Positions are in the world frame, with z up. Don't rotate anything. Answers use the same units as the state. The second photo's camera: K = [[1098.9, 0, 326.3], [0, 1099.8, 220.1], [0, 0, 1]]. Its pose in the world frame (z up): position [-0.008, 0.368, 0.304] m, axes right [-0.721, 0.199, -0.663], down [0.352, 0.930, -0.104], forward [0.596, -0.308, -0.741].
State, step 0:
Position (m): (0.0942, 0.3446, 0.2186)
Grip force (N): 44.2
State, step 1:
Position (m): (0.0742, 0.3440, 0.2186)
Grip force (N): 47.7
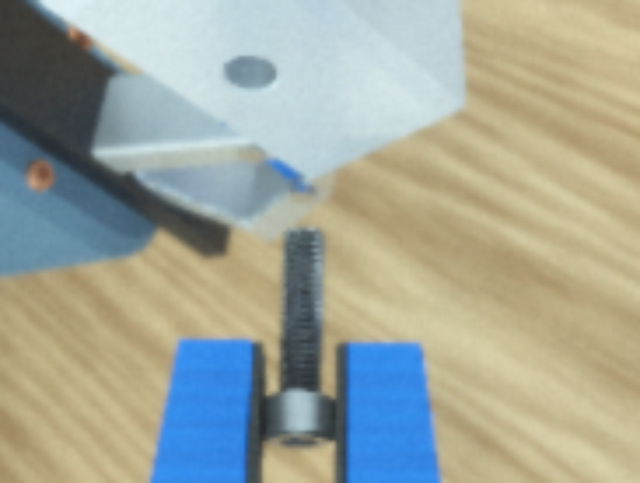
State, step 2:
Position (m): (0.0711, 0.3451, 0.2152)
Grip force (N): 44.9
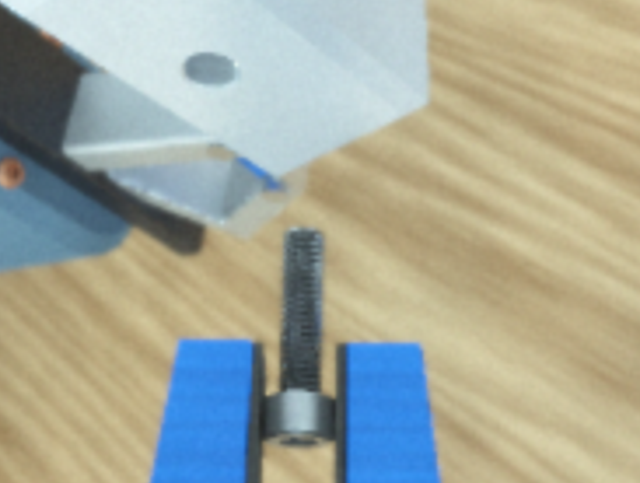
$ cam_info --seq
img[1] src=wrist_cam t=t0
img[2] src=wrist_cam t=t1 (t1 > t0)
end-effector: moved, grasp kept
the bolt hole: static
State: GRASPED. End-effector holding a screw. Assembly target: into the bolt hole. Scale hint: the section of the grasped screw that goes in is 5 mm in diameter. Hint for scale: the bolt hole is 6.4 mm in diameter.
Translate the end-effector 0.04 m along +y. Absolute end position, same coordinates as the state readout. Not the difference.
(0.0711, 0.3851, 0.2152)
